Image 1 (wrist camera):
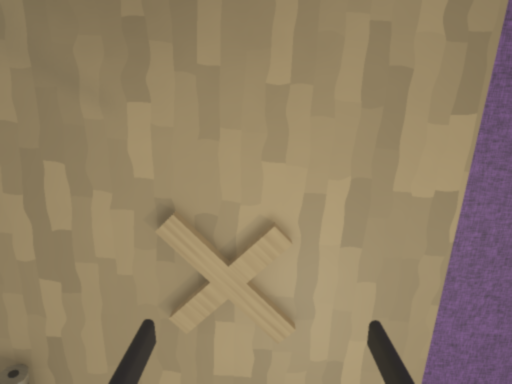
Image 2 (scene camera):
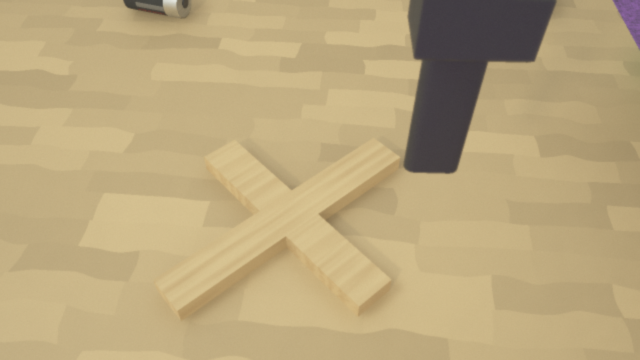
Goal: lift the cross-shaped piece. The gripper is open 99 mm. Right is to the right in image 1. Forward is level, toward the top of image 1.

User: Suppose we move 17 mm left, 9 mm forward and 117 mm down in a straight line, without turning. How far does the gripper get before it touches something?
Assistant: All the way
